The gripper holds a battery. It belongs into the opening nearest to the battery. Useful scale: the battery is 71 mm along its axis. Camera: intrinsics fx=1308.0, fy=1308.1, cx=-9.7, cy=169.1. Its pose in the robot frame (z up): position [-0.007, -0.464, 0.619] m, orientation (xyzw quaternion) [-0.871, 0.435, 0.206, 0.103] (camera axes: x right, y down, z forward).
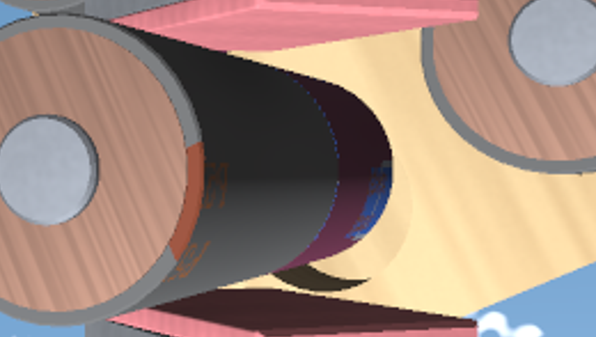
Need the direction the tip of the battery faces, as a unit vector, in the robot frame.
[0.00, 0.00, -1.00]

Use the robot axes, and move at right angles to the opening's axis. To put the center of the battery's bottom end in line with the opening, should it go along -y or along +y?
-y

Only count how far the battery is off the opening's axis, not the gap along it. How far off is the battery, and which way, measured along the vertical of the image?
4.2 mm toward the top

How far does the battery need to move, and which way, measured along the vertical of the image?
4.2 mm toward the bottom

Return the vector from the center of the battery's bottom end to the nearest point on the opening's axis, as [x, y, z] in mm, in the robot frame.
[-3.4, -2.5, 0.0]

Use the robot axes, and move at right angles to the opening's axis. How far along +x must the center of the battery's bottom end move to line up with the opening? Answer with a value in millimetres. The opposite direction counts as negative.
-3.4

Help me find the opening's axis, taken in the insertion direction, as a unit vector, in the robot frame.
[0.00, 0.00, -1.00]

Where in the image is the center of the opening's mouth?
(321, 204)

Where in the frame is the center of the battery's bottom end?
(299, 169)

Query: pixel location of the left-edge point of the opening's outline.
(235, 203)

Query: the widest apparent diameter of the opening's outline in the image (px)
177 px

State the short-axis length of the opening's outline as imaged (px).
174 px

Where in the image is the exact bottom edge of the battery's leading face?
(299, 261)

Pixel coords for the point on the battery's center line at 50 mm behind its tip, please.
(152, 169)

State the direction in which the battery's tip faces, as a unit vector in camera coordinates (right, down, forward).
[0.45, 0.00, 0.89]

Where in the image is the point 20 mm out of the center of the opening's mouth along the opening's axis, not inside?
(280, 208)

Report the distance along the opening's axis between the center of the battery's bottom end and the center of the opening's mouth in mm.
Unclear when looking along the axis: about 2 to 20 mm. A side view would help.

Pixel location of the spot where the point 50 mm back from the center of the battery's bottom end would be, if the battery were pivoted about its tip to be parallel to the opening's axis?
(152, 169)

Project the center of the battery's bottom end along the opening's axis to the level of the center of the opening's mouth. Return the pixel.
(321, 169)
